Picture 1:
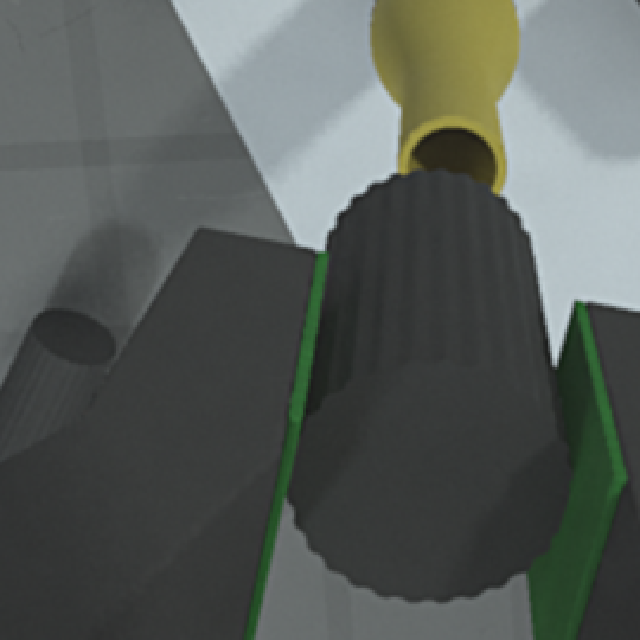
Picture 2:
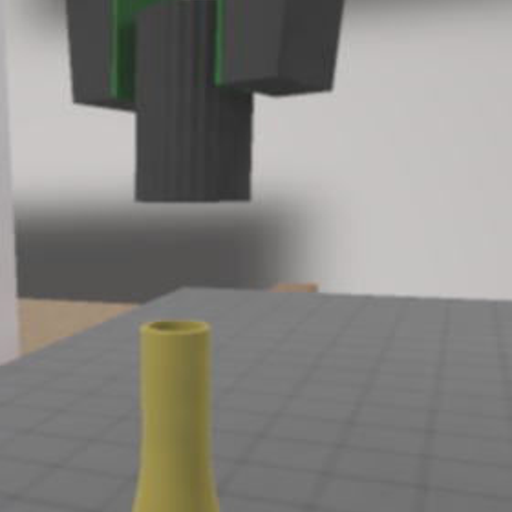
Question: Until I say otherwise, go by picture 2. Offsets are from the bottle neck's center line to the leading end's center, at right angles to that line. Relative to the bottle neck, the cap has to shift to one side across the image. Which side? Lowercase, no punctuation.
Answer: left

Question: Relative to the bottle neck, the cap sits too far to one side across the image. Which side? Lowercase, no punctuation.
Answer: right

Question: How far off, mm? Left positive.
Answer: -2.5 mm

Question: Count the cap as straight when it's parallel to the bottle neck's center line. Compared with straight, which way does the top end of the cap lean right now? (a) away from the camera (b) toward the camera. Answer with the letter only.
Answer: a

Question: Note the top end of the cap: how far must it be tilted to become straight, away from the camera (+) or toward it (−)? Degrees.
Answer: -2.8°
